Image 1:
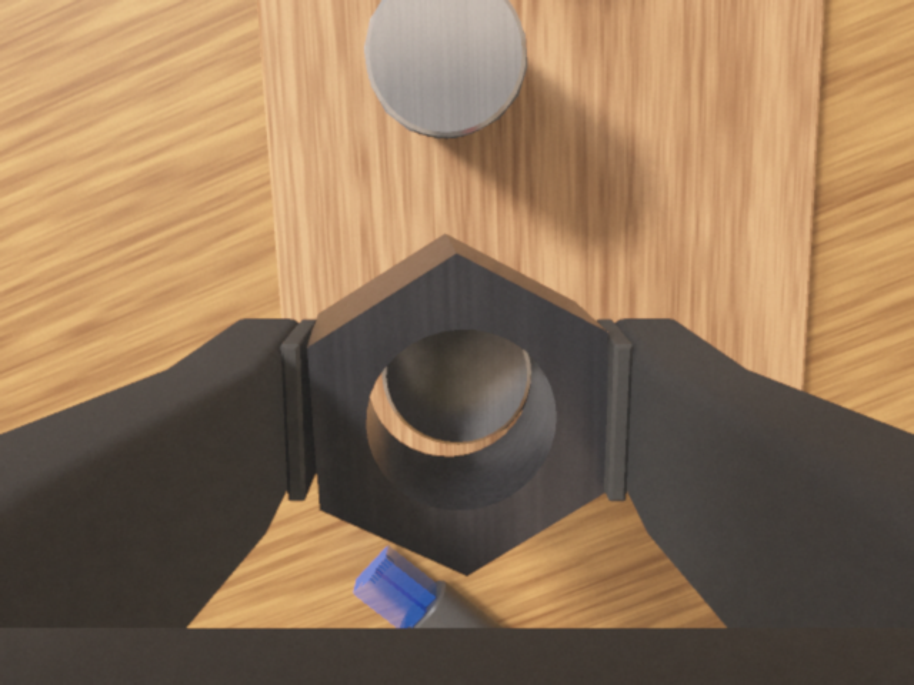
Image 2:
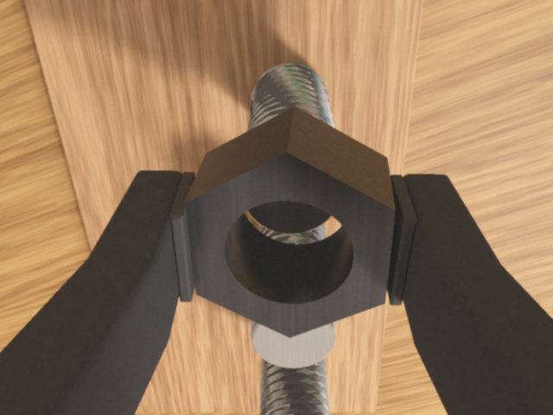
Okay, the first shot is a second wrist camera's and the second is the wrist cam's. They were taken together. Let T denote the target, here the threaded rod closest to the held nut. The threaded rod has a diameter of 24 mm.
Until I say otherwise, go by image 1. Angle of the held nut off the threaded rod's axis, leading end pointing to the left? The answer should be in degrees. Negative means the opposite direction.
4.8
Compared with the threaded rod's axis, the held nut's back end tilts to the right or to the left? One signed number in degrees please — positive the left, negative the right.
-4.8
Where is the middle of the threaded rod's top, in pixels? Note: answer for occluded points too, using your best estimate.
x=456, y=375
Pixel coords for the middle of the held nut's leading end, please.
x=450, y=378
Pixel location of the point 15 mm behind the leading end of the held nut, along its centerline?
x=458, y=409
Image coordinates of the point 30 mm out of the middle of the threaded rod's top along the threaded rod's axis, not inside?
x=456, y=439
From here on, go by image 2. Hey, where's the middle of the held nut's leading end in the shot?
x=295, y=199
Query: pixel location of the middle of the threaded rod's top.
x=291, y=194
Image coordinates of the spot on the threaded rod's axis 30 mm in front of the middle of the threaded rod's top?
x=292, y=284
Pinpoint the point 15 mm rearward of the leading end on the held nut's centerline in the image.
x=290, y=239
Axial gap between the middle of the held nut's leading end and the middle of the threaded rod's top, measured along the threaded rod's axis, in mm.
1.9 mm
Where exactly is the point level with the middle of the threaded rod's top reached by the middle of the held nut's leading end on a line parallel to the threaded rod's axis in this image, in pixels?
x=295, y=194
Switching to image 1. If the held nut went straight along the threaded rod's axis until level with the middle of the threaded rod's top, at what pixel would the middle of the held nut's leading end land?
x=450, y=375
